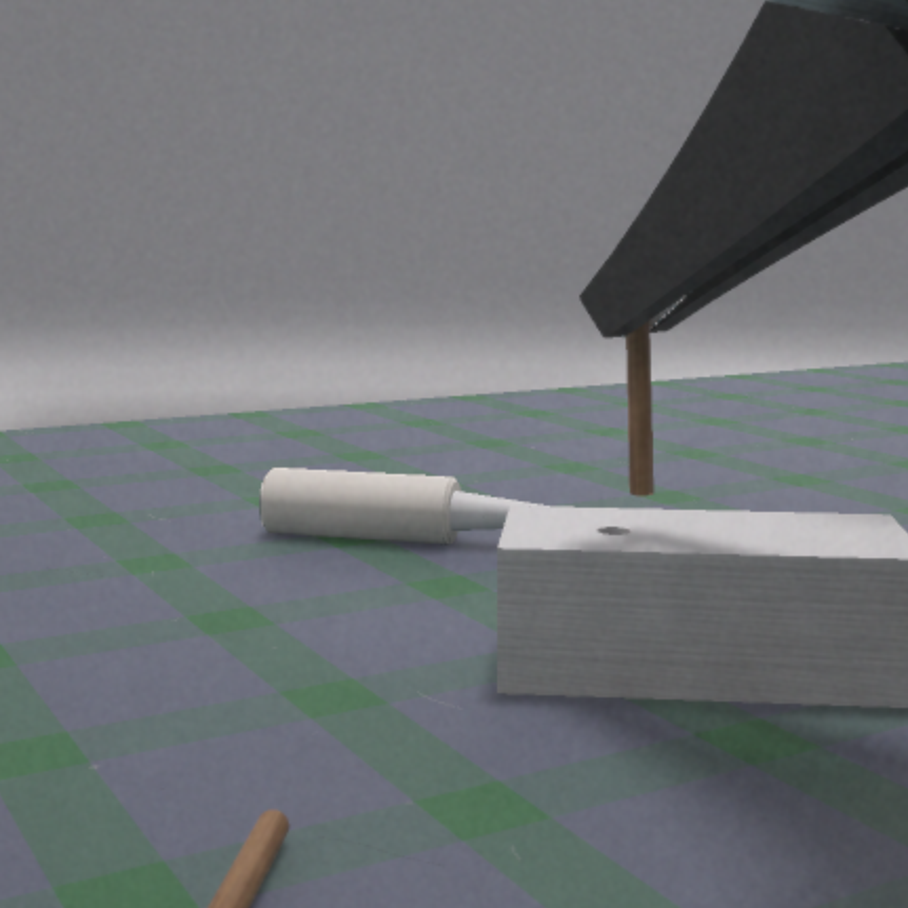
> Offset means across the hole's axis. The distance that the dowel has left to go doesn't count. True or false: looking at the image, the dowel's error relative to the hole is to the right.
True

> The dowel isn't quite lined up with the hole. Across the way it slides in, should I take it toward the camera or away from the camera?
away

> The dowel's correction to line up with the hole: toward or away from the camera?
Away

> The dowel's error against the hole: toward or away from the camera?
Toward

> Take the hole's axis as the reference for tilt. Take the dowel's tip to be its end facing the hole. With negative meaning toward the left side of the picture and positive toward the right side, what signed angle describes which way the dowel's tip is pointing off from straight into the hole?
+2°
